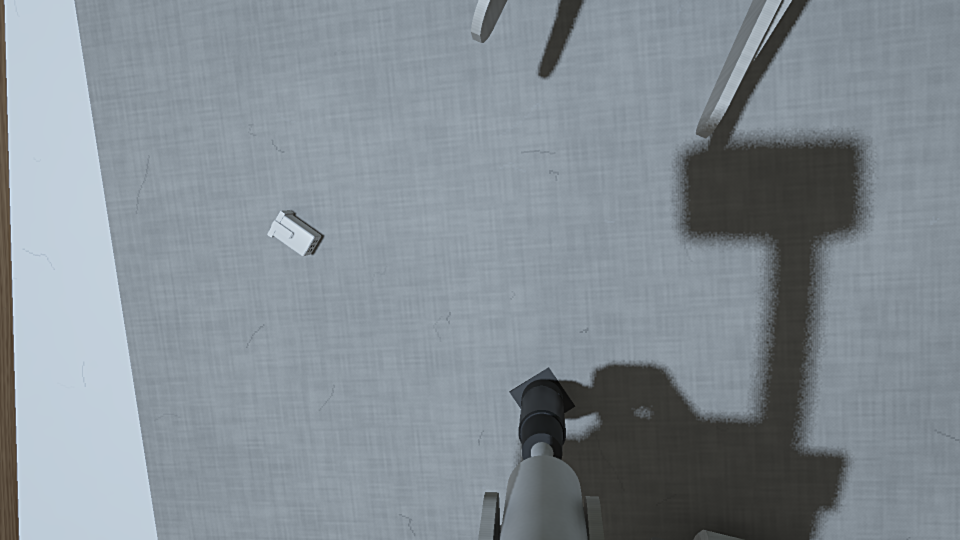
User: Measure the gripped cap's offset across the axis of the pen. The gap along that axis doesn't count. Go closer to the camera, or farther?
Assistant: Farther.
